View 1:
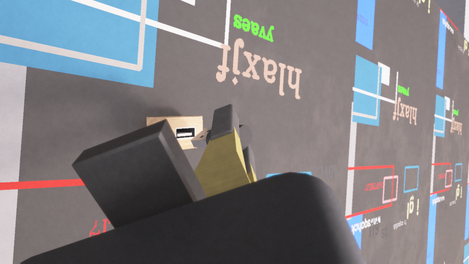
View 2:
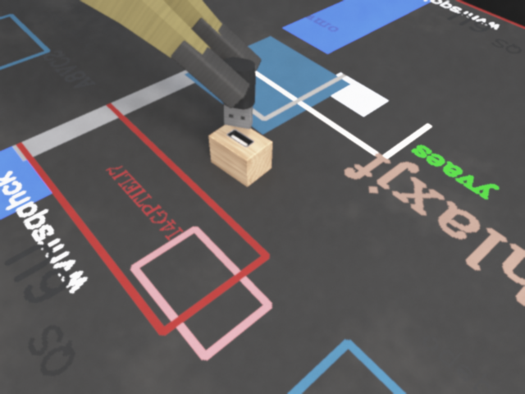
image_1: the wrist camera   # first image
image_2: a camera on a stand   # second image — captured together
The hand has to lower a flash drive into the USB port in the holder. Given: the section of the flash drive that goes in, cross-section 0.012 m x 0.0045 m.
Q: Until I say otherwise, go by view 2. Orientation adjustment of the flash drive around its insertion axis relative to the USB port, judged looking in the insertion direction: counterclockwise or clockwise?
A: clockwise
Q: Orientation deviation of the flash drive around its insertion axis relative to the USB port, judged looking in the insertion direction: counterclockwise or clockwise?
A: counterclockwise
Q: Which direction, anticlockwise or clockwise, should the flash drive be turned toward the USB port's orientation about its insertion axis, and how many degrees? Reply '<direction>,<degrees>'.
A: clockwise,29
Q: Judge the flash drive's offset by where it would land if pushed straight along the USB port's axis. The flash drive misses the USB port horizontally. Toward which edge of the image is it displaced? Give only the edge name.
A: left
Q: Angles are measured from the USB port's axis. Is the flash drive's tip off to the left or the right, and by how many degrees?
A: The left, 2°
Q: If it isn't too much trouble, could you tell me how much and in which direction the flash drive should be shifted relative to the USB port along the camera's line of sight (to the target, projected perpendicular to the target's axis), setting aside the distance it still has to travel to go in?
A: 2.1 mm away from the camera
